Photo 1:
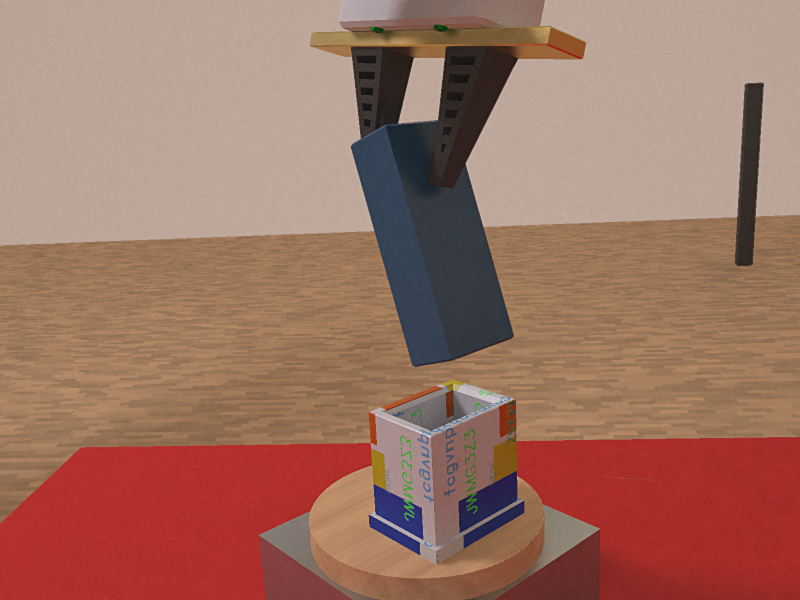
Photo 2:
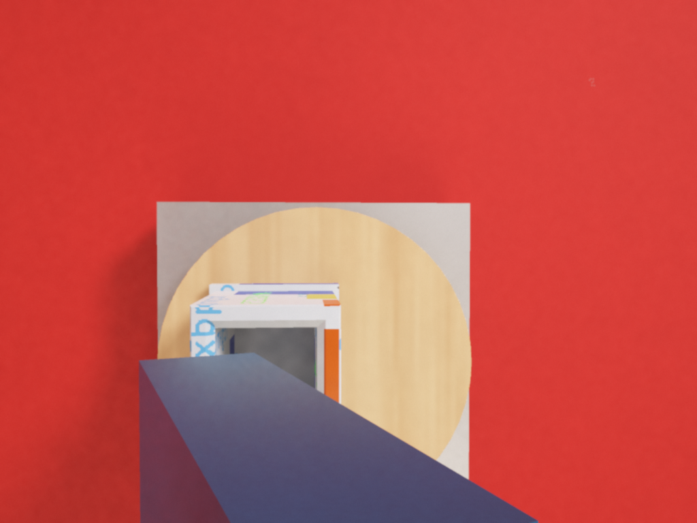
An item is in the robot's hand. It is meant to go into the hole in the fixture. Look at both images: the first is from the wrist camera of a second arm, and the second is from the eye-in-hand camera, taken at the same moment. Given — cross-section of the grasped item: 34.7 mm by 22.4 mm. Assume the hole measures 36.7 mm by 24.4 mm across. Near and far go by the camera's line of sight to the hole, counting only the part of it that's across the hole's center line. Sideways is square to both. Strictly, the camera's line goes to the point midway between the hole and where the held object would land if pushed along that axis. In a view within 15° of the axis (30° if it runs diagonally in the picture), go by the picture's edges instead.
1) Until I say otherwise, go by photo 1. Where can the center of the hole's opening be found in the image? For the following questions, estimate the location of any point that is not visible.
[442, 405]
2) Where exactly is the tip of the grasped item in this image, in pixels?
[464, 352]
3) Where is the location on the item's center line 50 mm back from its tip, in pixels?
[428, 227]
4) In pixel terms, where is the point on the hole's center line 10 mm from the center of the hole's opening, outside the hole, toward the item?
[441, 381]
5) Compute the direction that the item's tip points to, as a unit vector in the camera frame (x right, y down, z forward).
[0.27, 0.96, 0.00]
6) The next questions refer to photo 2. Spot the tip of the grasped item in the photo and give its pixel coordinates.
[198, 442]
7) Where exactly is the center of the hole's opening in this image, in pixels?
[266, 405]
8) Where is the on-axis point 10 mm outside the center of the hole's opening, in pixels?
[263, 416]
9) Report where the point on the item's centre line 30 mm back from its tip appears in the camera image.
[232, 497]
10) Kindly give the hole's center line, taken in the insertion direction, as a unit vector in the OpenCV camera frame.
[-0.07, -0.03, 1.00]
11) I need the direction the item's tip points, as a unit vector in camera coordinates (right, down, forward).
[-0.39, -0.02, 0.92]
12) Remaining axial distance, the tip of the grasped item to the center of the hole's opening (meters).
0.0245 m
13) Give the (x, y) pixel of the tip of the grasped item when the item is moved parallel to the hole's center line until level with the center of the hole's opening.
[215, 410]
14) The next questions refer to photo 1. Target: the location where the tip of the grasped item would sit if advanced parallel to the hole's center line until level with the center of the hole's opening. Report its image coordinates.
[466, 412]
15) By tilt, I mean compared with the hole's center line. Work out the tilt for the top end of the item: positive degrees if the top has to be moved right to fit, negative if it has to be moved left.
+13.6°
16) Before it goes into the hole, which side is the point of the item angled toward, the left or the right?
It's angled toward the right.
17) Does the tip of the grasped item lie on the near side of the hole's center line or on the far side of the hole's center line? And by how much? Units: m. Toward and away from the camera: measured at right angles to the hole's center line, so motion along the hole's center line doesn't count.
Near side, 0.0077 m
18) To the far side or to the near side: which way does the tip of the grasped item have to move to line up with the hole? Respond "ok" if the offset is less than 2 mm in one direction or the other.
Far side
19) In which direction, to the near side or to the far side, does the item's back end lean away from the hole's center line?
Far side
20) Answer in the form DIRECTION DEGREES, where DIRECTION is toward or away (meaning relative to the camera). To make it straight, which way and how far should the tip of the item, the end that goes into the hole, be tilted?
away 13.8
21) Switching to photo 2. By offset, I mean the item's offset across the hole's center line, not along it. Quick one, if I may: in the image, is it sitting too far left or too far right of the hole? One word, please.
left
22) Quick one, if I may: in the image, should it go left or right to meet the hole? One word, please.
right
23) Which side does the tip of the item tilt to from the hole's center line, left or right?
Left
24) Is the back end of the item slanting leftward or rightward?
It slants rightward.
